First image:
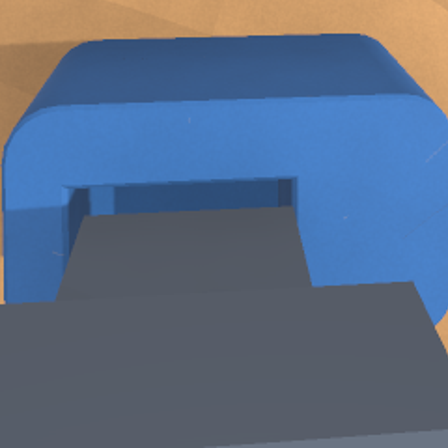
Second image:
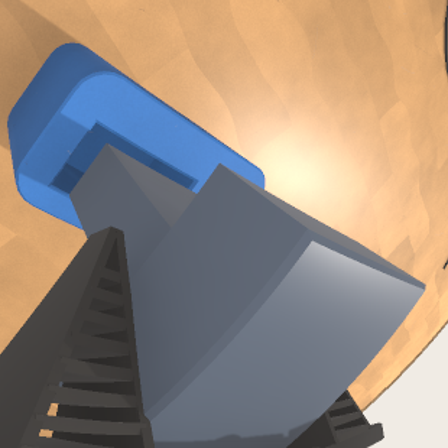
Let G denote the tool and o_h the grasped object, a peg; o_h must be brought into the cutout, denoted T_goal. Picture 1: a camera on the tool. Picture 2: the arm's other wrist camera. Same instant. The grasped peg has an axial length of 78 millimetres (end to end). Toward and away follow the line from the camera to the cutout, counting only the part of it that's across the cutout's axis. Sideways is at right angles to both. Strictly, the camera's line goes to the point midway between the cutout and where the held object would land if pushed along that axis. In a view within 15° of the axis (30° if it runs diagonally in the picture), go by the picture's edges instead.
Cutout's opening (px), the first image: [182, 248]
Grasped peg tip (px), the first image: [190, 263]
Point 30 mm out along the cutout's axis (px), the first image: [175, 352]
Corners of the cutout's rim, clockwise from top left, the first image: [66, 191], [292, 181], [293, 303], [69, 317]
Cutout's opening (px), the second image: [127, 185]
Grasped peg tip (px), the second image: [136, 195]
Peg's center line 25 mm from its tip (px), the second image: [169, 239]
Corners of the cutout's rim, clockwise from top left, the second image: [96, 123], [195, 181], [154, 235], [51, 186]
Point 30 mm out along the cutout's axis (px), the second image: [165, 237]
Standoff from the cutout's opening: 5 mm
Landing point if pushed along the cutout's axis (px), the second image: [131, 188]
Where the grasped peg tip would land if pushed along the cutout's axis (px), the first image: [190, 249]
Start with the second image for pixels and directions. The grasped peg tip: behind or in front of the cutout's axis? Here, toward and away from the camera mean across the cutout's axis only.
Behind
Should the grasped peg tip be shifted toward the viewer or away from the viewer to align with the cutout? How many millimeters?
Toward, 2 mm
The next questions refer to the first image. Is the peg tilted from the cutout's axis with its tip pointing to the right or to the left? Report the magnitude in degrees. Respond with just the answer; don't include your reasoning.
0°
